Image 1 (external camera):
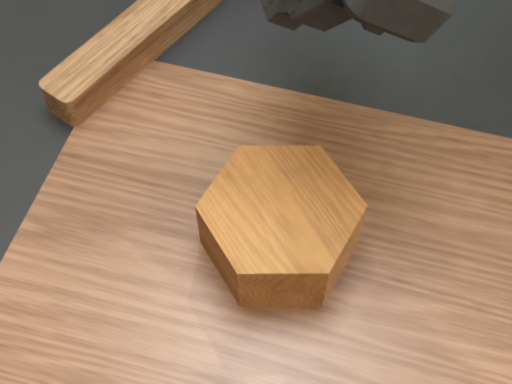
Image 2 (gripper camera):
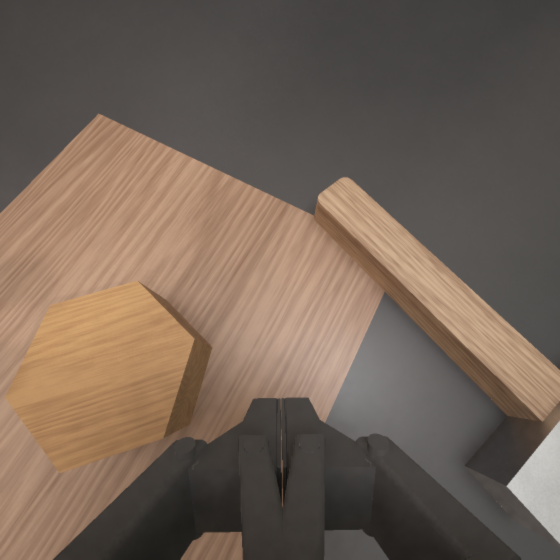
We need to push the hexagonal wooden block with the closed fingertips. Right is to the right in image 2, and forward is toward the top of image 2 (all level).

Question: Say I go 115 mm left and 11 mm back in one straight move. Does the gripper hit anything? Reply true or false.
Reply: false
